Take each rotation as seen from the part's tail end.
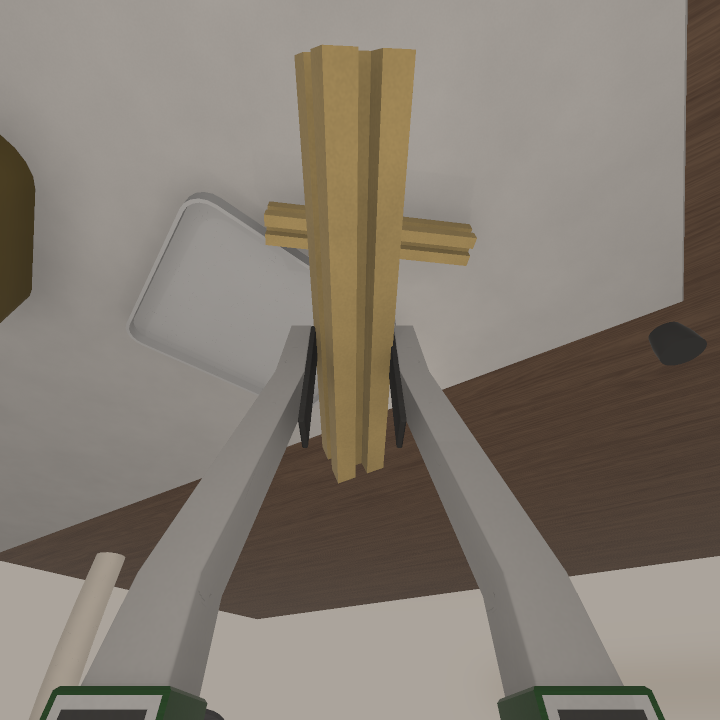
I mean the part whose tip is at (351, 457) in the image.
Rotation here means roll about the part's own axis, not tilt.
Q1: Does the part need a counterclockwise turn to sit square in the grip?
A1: No
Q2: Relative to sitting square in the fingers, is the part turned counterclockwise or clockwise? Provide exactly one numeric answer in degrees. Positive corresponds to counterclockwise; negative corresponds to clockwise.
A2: +22
